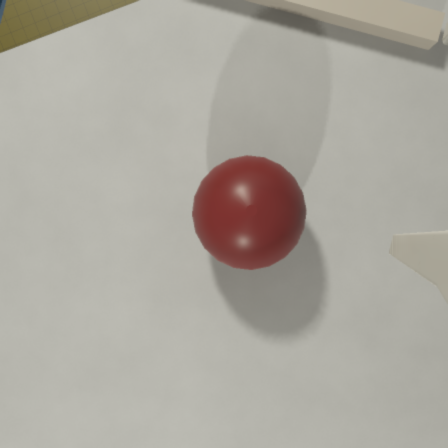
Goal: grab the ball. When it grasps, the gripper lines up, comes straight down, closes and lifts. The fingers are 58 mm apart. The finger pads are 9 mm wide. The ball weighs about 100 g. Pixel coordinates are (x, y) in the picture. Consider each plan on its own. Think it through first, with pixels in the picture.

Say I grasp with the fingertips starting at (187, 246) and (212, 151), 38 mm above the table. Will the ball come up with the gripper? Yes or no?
Way in: clear.
The fingers overlap it by 18 mm from their tips.
They only catch its edge, so the first finger pushes it aside.
Answer: No

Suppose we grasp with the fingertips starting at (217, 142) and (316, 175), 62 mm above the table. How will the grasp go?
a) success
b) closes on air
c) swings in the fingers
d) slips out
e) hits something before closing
Way in: clear.
Between the pads: nothing. They close 6 mm short of it.
Answer: b
